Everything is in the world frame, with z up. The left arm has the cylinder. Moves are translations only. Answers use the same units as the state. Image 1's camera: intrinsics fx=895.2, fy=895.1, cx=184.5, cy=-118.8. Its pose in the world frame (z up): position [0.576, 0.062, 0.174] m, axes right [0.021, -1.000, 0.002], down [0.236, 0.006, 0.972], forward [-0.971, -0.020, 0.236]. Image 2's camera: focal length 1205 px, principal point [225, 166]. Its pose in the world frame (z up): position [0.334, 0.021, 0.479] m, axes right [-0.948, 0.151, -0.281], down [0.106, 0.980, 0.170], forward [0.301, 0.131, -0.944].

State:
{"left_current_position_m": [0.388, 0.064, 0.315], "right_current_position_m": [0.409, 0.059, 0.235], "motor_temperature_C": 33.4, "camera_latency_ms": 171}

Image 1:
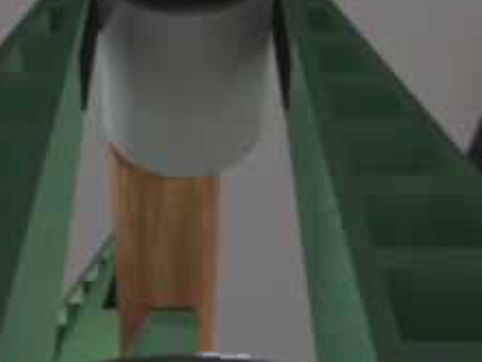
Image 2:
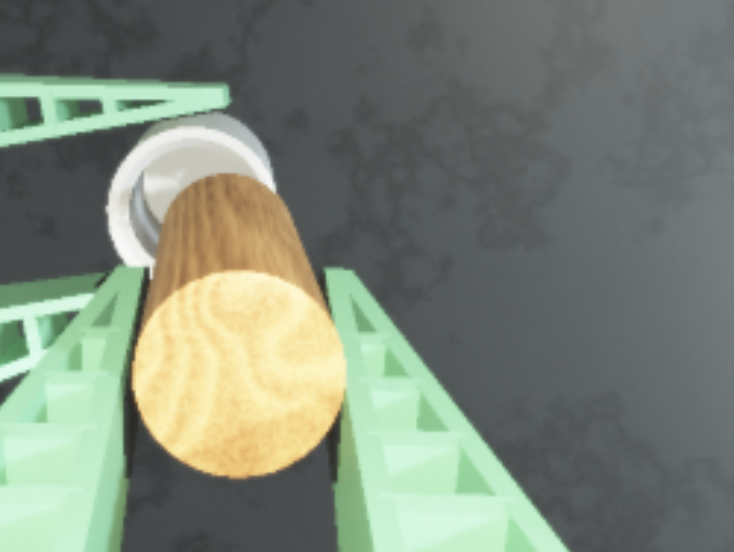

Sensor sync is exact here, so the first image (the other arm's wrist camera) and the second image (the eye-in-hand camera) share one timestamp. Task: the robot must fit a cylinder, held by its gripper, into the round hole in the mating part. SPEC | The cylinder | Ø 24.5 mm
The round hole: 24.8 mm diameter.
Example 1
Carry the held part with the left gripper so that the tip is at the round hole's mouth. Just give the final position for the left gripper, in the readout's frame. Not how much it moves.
[0.397, 0.060, 0.305]
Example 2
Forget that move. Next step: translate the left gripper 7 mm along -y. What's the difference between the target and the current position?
[0.000, -0.007, 0.000]
